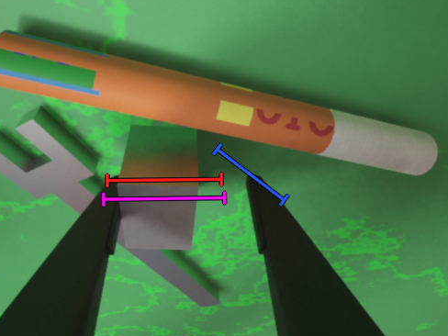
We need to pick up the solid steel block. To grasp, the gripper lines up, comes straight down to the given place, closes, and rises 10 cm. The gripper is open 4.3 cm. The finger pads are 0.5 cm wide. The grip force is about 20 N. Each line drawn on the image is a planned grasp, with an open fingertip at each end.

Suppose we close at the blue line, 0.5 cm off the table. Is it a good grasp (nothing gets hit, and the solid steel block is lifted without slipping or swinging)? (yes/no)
no
